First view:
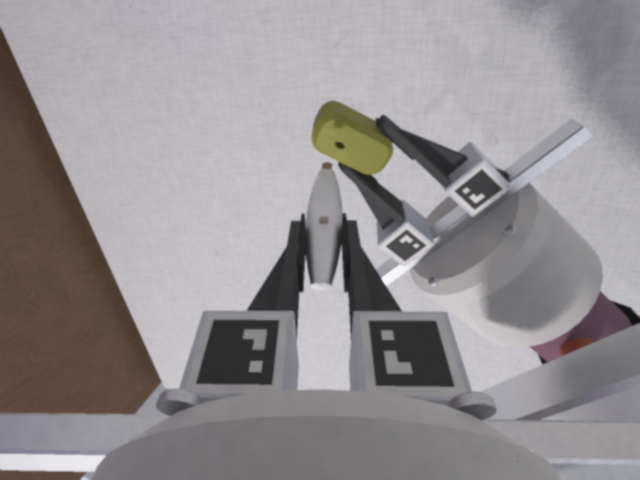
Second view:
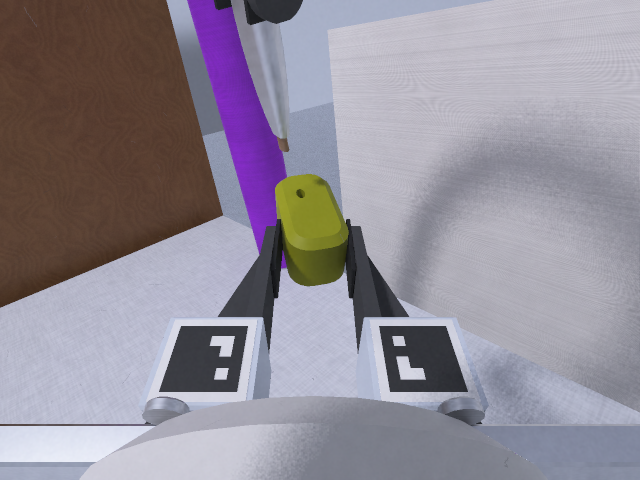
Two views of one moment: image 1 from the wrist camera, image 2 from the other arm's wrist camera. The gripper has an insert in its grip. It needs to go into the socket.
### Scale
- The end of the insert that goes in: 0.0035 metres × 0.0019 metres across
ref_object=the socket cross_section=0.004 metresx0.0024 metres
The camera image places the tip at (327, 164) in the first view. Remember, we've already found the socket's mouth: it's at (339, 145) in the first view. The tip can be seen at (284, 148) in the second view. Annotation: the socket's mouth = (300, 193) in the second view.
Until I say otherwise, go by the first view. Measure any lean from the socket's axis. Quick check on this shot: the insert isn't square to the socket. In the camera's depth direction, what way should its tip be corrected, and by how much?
Away from the camera, 9.4°
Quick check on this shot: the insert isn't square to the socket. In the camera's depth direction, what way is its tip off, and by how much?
Toward the camera, 9.4°
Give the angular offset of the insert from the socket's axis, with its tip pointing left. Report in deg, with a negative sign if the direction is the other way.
-0.6
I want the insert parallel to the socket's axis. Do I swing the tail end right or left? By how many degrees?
right, 0.6°
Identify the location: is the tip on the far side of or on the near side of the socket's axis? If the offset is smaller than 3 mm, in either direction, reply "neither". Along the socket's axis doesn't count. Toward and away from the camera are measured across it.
neither
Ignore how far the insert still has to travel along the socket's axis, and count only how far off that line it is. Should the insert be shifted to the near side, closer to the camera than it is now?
Yes
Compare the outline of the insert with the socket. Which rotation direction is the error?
Counterclockwise
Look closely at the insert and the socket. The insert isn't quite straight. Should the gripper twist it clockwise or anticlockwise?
clockwise
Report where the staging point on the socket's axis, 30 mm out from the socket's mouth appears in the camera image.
(340, 185)
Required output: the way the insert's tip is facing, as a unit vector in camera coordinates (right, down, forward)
[0.05, -0.73, 0.68]
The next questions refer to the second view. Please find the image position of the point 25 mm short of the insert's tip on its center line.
(261, 44)
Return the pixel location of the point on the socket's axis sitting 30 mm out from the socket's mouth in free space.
(299, 81)
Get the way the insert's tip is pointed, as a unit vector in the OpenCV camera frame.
[0.12, 0.63, 0.77]
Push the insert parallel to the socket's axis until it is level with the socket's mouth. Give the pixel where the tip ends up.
(286, 188)
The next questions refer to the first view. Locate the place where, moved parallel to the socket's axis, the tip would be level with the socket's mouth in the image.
(327, 149)
